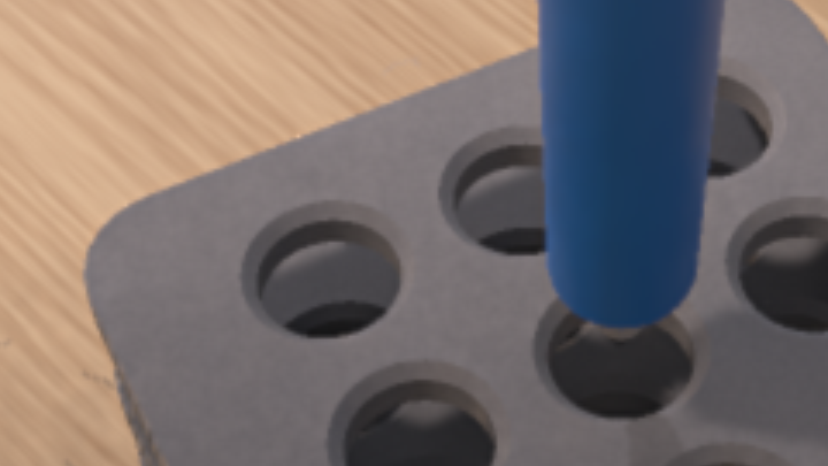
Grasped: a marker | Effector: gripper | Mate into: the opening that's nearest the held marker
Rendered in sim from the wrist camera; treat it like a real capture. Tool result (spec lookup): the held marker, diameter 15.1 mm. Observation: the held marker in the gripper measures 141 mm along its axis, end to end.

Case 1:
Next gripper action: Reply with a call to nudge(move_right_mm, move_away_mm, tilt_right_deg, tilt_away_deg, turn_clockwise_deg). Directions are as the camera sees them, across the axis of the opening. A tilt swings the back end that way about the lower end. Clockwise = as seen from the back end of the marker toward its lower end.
nudge(0.2, -0.2, 0, 9, 0)
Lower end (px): x=620, y=338
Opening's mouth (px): x=621, y=348
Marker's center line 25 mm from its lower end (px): x=623, y=234
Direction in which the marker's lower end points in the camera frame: [-0.03, 0.48, 0.87]
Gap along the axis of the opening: 1.5 mm
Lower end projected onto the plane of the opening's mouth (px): x=619, y=346
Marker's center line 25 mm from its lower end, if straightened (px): x=625, y=200
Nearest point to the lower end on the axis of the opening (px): x=621, y=340
